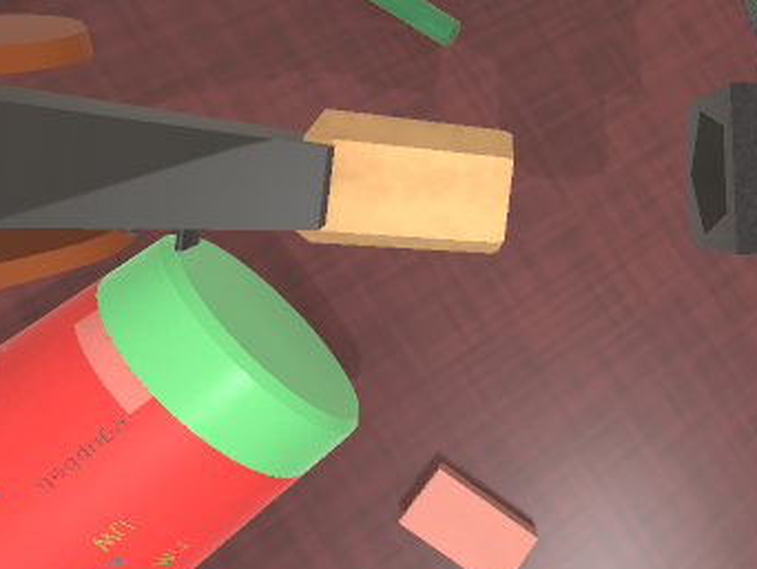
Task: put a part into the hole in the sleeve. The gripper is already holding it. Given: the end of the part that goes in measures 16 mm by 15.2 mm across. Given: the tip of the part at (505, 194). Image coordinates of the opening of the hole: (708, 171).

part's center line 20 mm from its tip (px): (328, 178)
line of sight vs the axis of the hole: 73.6 degrees
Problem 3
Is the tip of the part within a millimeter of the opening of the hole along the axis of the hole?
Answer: no
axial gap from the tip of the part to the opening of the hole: 24.7 mm
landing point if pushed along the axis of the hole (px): (694, 188)
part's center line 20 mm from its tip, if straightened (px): (329, 200)
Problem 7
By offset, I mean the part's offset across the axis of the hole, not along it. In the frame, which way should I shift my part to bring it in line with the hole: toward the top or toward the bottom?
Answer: top
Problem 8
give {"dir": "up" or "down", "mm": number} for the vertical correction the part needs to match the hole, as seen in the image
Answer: {"dir": "up", "mm": 2.1}
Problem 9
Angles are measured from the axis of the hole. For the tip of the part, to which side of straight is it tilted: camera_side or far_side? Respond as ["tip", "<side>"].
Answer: ["tip", "far_side"]
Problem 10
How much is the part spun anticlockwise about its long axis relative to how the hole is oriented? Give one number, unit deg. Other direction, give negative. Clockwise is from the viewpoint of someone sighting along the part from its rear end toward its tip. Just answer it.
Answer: -6.5
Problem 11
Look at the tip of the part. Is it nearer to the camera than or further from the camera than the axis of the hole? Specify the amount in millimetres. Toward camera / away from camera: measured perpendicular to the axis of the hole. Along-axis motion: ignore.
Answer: further, 6.7 mm
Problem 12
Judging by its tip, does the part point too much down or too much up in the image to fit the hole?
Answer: down
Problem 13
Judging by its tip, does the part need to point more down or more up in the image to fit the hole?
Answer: up
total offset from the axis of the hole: 7.0 mm
